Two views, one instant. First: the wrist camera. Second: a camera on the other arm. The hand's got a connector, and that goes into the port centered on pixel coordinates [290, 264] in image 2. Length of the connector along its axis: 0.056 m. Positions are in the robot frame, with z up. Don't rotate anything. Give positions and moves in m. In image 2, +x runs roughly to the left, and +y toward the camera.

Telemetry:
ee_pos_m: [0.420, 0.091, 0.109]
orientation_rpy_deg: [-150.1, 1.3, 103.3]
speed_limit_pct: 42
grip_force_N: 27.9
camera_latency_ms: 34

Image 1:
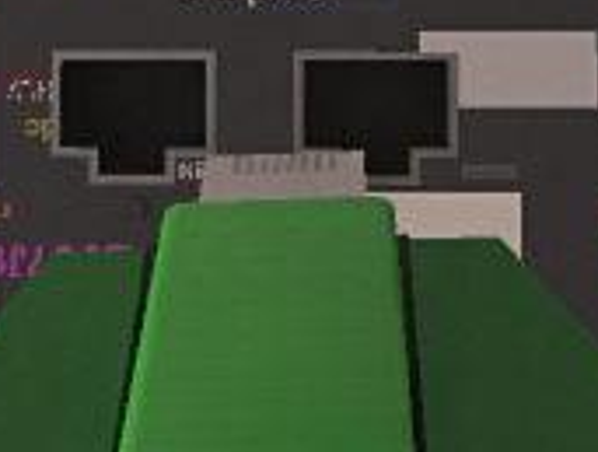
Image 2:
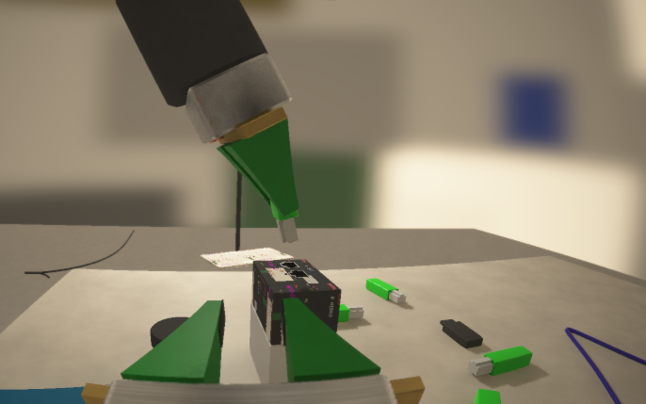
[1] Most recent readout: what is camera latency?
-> 34 ms
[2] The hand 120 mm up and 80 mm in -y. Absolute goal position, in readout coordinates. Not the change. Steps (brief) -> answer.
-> Now at [0.420, 0.091, 0.109]
Move by [0.000, -0.080, 0.120]
x: 0.420 + 0.000 = 0.420
y: 0.091 - 0.080 = 0.011
z: 0.109 + 0.120 = 0.229
Answer: [0.420, 0.011, 0.229]
